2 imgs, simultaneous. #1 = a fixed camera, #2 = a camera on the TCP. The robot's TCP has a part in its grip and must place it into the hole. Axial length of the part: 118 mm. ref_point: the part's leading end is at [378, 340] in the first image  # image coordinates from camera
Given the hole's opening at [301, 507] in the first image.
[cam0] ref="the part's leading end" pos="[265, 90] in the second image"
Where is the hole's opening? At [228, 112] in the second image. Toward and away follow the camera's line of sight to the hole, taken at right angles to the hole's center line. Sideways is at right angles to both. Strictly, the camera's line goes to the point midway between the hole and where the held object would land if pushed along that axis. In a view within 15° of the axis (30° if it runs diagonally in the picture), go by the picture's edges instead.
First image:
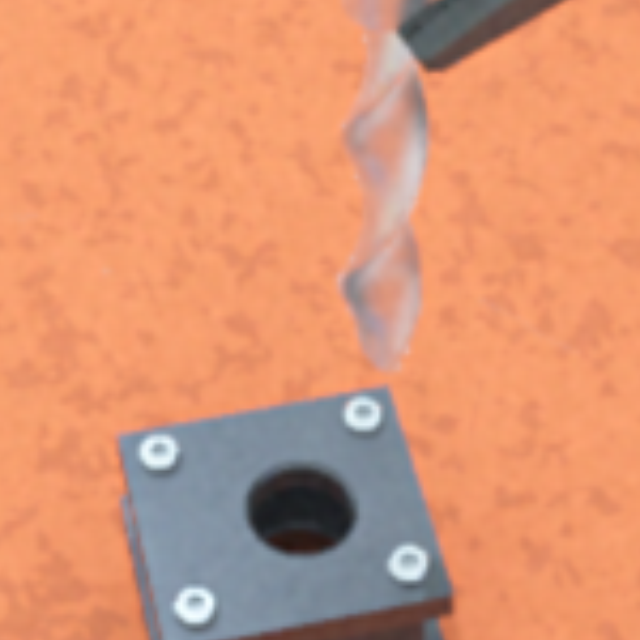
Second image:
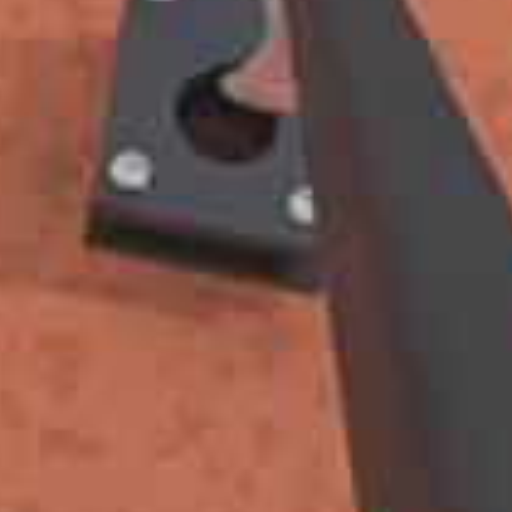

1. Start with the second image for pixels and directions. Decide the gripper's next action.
Move the part 3.8 mm to the left and 10.4 mm further from the camera. Then guide it straight in.
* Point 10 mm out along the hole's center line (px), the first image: [302, 468]
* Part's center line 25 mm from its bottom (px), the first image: [382, 221]
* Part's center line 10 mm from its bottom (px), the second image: [279, 59]
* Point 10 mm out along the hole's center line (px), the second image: [237, 86]
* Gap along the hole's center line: 34.8 mm
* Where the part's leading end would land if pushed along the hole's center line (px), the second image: [232, 182]
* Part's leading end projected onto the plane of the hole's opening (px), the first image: [370, 484]
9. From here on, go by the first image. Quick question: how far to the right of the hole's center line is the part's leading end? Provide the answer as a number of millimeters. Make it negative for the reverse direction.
10.0
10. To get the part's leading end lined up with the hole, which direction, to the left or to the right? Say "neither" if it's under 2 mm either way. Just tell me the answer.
Left
